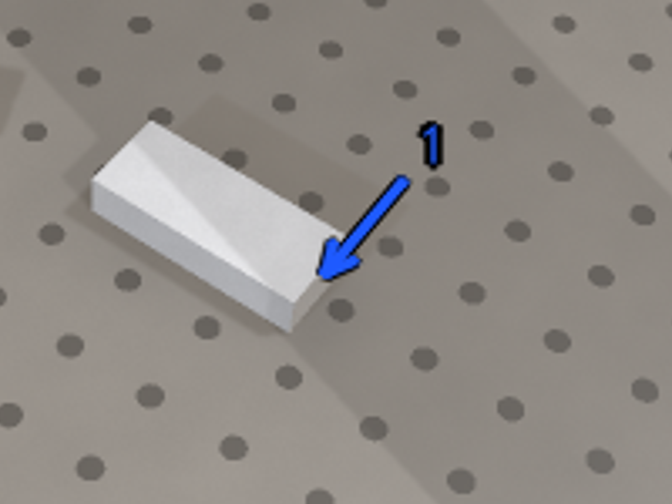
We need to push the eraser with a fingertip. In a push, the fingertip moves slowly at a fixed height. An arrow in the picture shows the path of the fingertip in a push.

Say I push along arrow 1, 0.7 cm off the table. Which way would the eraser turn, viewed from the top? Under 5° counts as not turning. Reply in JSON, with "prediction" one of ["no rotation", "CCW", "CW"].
{"prediction": "CW"}
